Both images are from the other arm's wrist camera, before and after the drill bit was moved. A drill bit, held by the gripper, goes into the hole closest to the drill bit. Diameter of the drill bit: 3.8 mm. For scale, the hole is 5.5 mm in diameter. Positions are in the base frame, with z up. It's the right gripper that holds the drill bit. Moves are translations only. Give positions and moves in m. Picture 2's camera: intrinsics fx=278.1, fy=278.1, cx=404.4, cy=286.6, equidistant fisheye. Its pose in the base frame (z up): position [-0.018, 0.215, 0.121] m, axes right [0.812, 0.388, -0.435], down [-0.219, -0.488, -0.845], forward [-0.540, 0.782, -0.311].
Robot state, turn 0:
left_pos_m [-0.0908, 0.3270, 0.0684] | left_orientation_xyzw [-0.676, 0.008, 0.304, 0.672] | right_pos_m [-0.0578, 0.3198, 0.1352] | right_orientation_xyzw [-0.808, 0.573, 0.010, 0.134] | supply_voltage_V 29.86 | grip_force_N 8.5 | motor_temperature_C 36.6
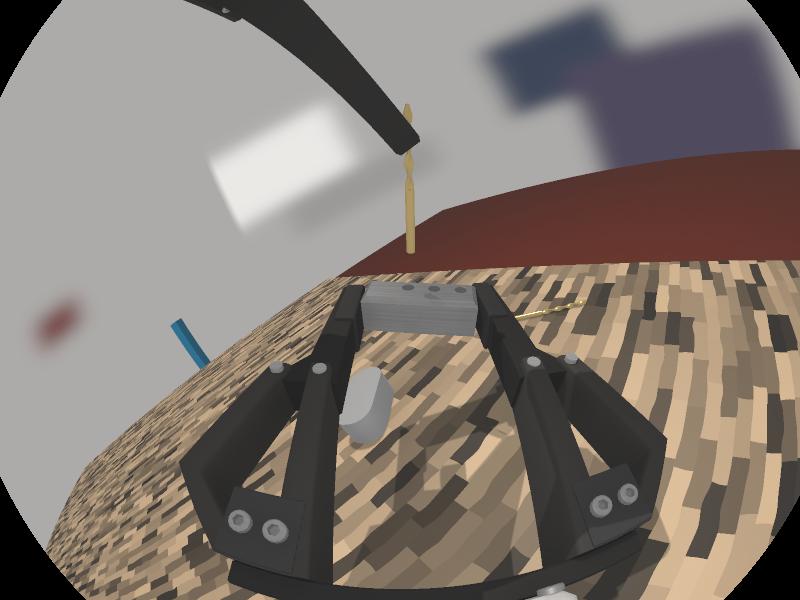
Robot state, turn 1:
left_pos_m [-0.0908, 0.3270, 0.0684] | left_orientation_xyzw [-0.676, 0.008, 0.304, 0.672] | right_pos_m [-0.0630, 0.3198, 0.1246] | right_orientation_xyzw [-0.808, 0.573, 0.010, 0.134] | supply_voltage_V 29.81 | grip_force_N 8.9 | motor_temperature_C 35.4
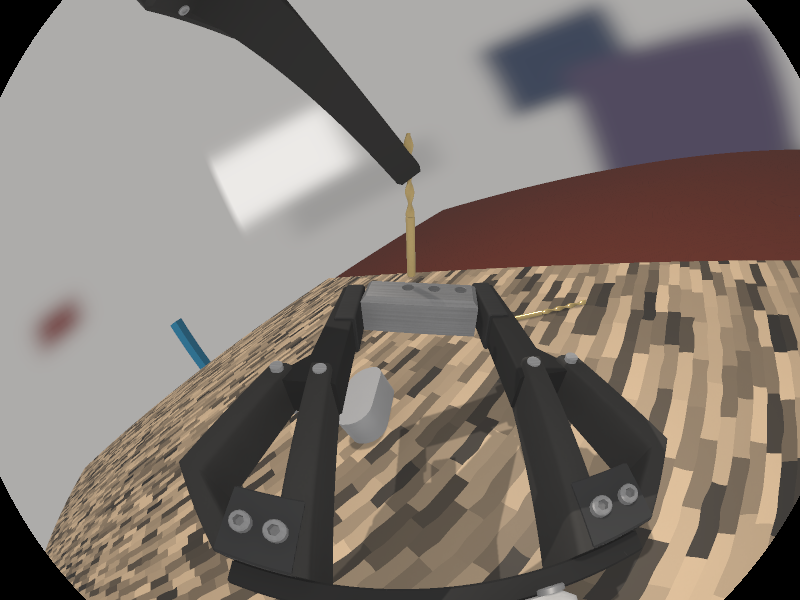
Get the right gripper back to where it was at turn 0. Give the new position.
[-0.0578, 0.3198, 0.1352]
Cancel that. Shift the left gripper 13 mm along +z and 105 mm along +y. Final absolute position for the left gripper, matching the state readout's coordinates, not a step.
[-0.0908, 0.4320, 0.0814]
